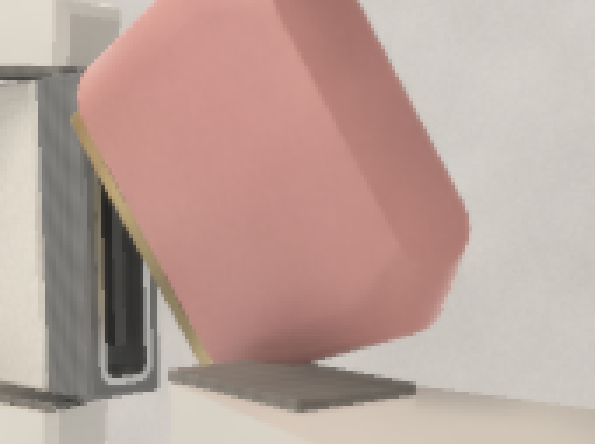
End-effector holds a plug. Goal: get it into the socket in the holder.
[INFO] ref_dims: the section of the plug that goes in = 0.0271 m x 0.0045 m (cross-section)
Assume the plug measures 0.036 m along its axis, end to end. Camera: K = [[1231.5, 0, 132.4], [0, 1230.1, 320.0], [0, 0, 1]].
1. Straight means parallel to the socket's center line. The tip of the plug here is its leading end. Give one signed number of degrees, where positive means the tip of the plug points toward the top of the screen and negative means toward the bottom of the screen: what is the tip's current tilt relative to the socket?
-15

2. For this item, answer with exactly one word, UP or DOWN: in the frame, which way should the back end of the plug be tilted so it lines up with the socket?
DOWN

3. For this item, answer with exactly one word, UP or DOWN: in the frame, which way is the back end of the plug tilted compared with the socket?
UP

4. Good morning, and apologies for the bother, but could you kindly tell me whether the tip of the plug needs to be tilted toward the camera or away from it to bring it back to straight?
Toward

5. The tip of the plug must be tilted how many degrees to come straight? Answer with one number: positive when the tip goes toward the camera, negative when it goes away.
+14°

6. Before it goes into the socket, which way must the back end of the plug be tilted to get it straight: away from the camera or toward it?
The back end must be tilted 14° away from the camera.

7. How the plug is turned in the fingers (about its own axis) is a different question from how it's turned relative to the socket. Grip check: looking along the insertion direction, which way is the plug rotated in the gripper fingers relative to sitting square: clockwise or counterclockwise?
Counterclockwise

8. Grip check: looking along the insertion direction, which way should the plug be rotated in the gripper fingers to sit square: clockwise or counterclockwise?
Clockwise

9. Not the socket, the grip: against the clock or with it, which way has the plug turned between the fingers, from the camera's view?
against

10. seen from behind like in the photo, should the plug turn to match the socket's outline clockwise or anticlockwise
clockwise

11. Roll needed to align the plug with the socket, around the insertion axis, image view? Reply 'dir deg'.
cw 20
